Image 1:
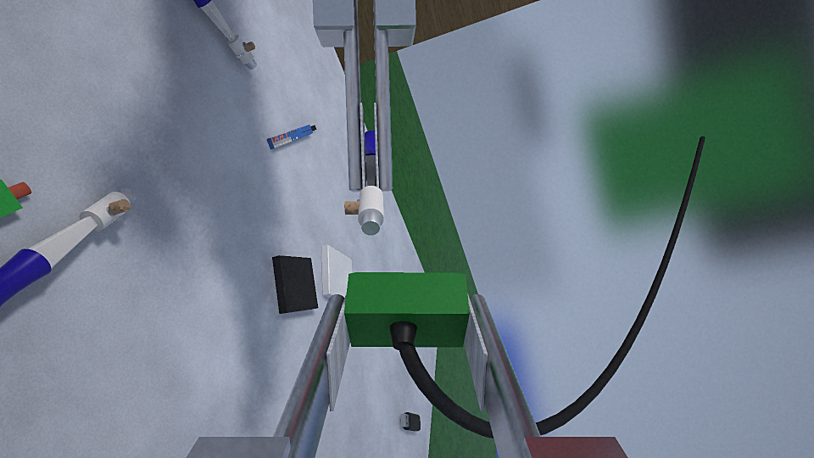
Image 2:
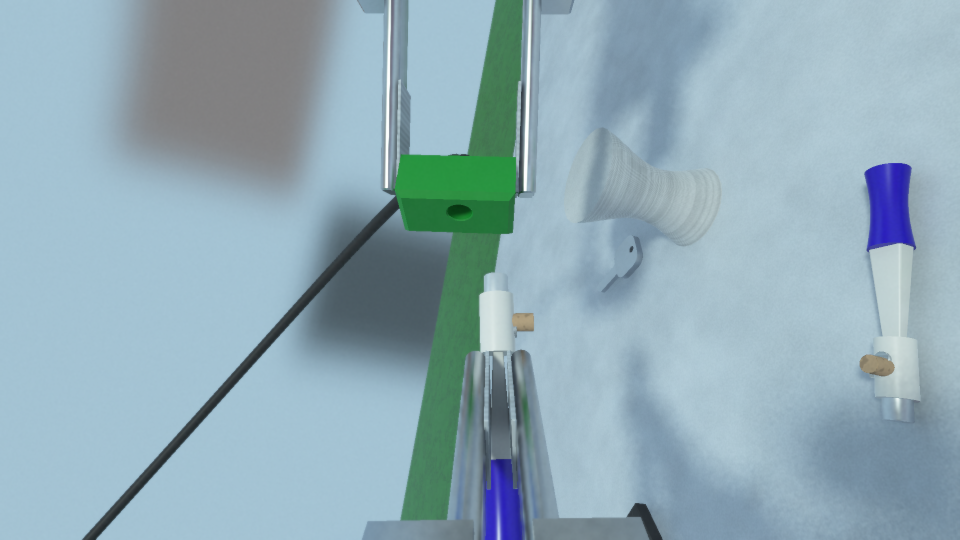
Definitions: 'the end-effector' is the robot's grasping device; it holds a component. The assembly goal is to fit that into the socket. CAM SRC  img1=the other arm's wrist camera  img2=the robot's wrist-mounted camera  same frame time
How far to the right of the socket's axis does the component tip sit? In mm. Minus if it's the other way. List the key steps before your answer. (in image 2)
Tip at (495, 275), socket at (459, 213)
Gap along the axis ≈ 23.2 mm
Pushed straight in, it lands at (498, 210)
Its miss has a component of 39.0 px to the right
Scale that way ≈ 3.21 px/mm
Offset = 39.0 / 3.21 = 12.1 mm
Answer: 12.1

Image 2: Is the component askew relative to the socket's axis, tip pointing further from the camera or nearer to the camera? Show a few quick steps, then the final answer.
If it were straight, the component would be seen about 60° from end-on
It's seen about 72° from end-on
Its back end leans 72 - 60 = 12° further from the camera, so its tip points nearer to the camera
Answer: Nearer

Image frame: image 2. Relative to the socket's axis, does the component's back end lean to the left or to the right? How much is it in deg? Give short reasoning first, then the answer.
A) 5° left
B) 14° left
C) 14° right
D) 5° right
Tip at (495, 275)
50 mm back along its center line: (501, 462)
If it were straight, that would be at (487, 459)
The difference has a component of 16.3 px to the right
At about 4.07 px/mm, that's 16.3 / 4.07 = 4.0 mm
Its back end leans asin(4.0 / 50) = 5° that way, so its tip points to the left
Answer: D

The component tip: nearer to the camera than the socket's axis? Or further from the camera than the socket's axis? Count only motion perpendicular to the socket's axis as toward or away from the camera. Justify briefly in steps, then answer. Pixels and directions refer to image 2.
Image 2: tip at (495, 275), socket at (459, 213)
Image 1: tip at (370, 228), socket at (403, 284)
Let g be the gap along the axis, d the offset away from image 2's camera, and s the offset to the right in image 2
s ≈ 12.1 mm
In image 2 it looks 16.8 mm out along the axis: 0.8 g + 0.6 d - 0.03 s = 16.8
In image 1 it looks 20.0 mm out along the axis: 0.83 g - 0.56 d - 0.05 s = 20.0
Solving: g = 23.2 mm, d = -2.4 mm
Answer: Nearer
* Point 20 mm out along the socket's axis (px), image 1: (404, 238)
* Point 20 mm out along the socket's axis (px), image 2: (454, 267)
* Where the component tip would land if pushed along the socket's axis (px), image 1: (366, 281)
